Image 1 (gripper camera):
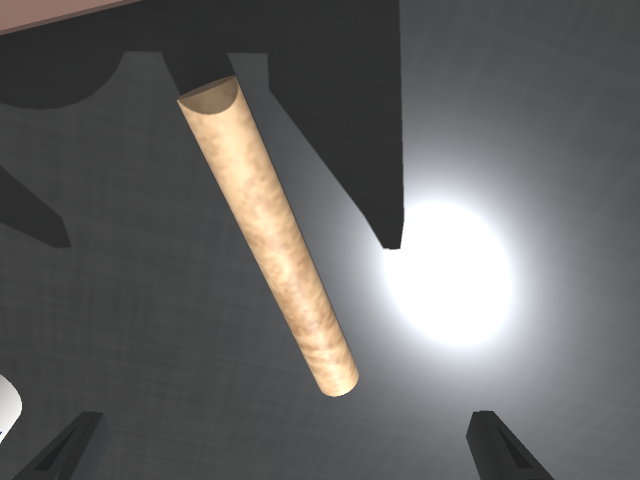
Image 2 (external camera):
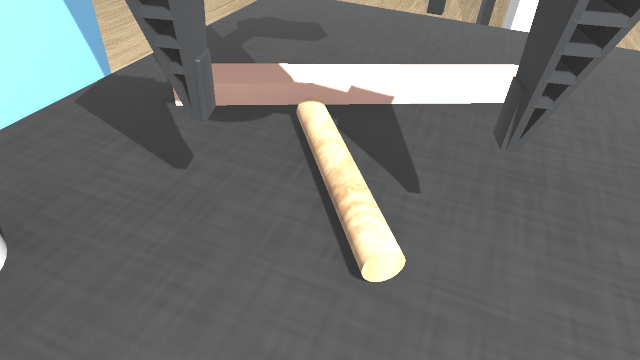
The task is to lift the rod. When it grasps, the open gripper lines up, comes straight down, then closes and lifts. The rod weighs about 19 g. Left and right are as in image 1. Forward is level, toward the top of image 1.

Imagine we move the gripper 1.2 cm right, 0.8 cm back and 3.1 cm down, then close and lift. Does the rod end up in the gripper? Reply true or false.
false

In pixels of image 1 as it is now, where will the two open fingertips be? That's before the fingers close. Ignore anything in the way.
(180, 363) and (469, 363)
